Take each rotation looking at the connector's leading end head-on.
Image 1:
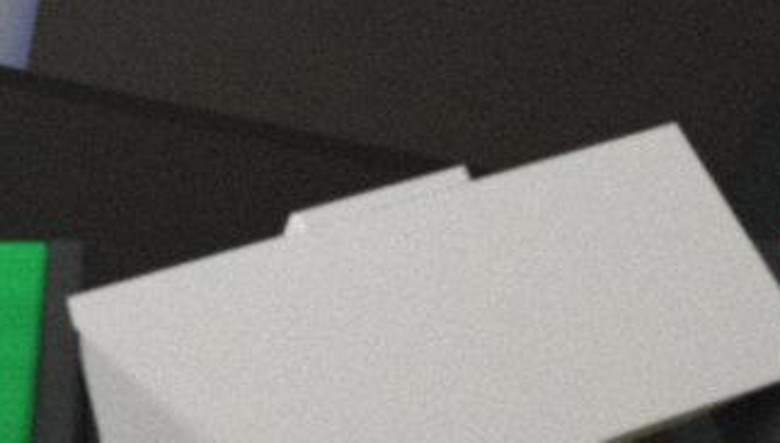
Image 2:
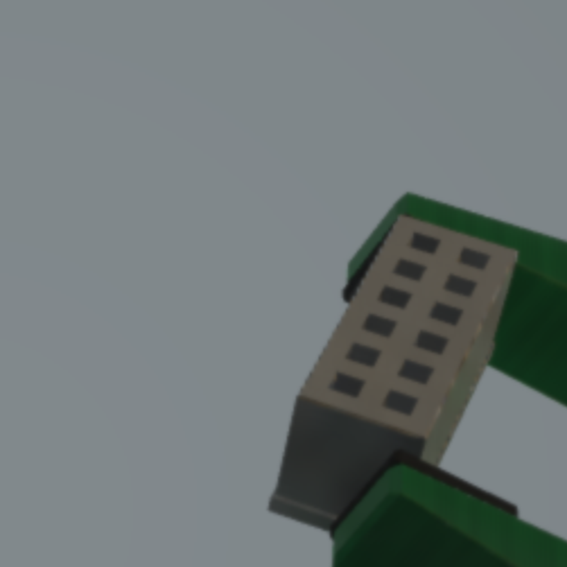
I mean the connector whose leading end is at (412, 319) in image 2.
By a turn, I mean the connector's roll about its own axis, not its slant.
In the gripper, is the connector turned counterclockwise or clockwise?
clockwise
